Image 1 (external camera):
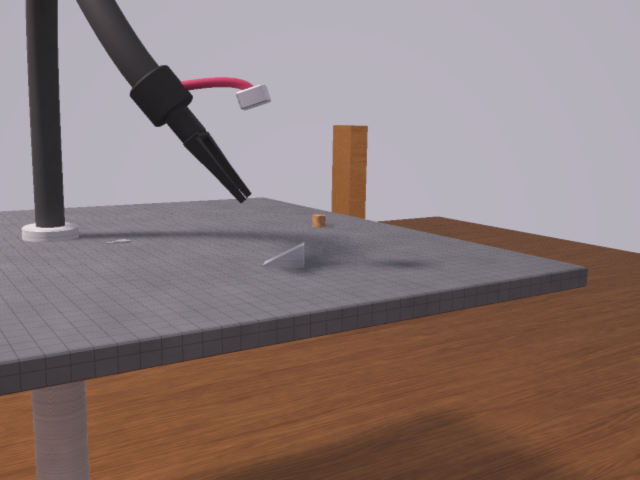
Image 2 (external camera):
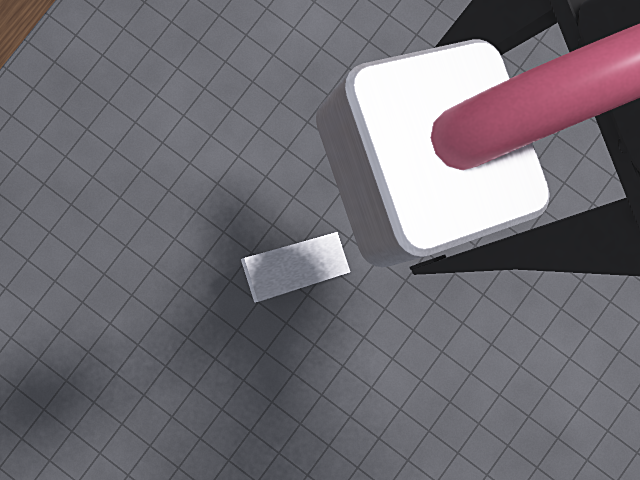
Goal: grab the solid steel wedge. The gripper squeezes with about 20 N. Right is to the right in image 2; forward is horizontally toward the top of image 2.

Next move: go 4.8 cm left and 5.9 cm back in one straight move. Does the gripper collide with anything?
No.
